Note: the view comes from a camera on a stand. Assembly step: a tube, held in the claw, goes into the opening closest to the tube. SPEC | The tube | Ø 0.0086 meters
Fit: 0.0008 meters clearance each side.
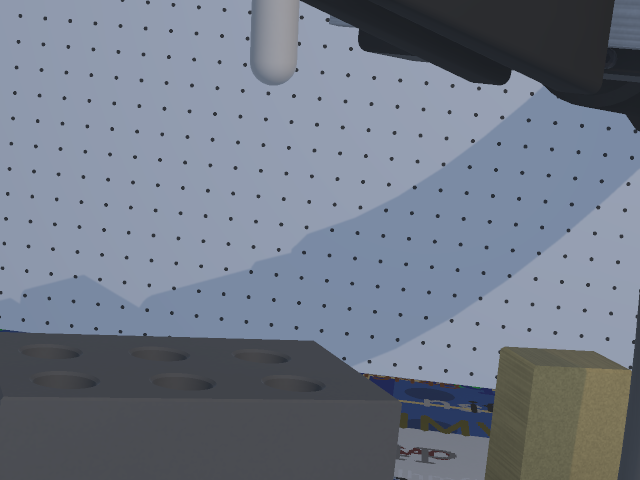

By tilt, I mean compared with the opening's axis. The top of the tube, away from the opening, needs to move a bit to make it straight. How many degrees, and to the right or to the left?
3° to the right

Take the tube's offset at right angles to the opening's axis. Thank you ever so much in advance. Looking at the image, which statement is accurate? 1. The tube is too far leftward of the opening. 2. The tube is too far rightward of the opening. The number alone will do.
1

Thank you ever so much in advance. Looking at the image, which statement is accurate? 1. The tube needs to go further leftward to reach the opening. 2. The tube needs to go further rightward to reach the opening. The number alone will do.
2

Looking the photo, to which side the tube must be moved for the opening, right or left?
Right

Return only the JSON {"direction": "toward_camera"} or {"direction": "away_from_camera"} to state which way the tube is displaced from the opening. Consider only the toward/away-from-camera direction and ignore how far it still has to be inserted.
{"direction": "away_from_camera"}
